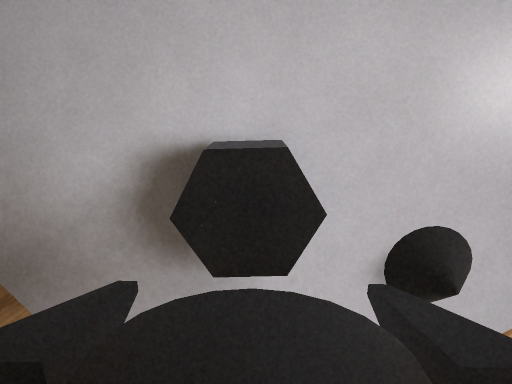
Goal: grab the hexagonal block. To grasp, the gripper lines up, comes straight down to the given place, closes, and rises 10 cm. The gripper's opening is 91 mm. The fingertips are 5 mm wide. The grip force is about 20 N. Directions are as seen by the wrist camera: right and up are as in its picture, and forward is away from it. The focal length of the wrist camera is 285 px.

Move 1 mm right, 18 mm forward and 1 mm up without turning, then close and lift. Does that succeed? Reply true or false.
false

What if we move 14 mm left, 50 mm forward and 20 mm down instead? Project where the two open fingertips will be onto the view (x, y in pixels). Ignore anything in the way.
[150, 291] and [309, 294]

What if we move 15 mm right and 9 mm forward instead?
[182, 279] and [395, 282]

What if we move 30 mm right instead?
[212, 285] and [442, 288]

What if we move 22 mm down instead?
[137, 341] and [367, 343]

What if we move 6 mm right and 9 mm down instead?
[153, 309] and [383, 312]

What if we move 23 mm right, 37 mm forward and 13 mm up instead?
[211, 238] and [384, 240]
